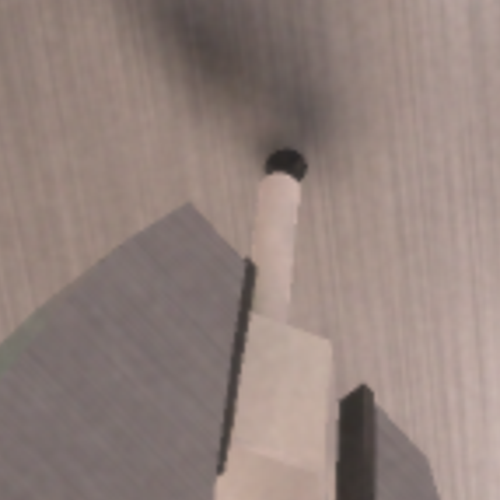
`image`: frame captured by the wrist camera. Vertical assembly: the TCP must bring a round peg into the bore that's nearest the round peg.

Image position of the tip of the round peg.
[279, 189]

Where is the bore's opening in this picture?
[285, 167]

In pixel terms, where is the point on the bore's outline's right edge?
[306, 164]

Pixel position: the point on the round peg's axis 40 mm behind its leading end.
[247, 486]

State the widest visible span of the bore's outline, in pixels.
43 px

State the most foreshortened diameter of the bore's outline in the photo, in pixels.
37 px

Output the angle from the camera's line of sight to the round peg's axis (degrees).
38.5°

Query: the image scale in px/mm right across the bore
8.9

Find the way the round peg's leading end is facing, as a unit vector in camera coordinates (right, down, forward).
[0.02, -0.45, 0.89]

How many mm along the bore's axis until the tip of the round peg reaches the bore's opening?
3.8 mm

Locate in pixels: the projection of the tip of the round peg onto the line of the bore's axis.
[288, 185]

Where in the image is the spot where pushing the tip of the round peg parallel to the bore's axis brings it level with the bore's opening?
[277, 171]

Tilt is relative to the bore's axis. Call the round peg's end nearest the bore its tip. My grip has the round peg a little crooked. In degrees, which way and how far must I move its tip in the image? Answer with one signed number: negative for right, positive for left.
8.4°

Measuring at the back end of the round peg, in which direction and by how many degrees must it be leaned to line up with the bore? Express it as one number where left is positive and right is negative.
-8.4°

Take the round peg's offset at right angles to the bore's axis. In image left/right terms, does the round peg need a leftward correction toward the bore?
No

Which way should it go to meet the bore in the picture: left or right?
Right

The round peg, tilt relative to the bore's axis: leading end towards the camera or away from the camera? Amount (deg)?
towards, 6.1°

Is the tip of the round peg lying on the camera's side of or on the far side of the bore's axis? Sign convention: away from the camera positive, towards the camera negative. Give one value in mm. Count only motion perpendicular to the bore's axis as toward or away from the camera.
+0.3
